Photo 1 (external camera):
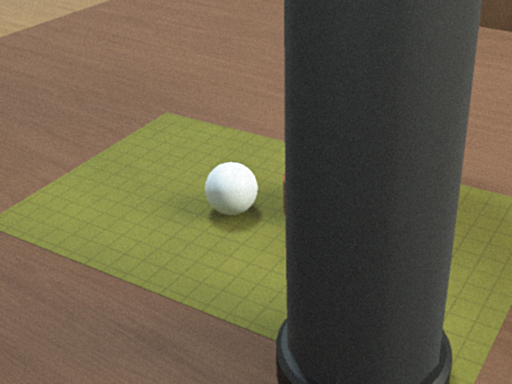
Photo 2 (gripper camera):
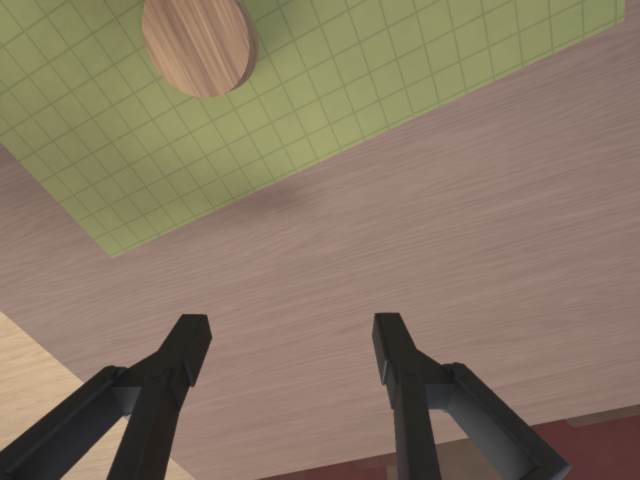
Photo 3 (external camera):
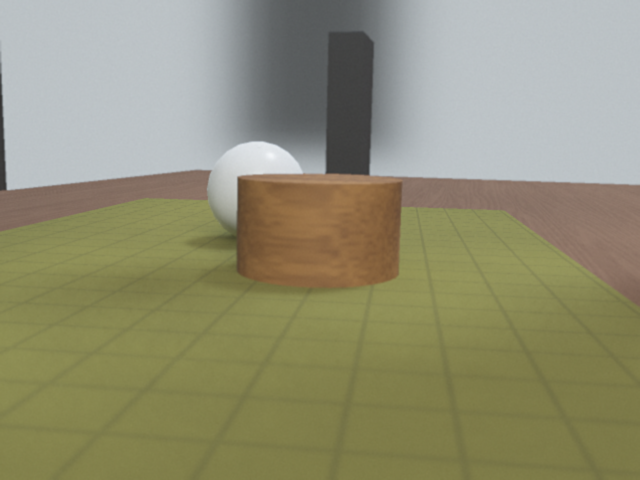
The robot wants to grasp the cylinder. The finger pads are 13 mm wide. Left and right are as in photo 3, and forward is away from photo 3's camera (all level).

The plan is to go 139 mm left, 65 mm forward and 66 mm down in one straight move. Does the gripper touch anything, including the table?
No.
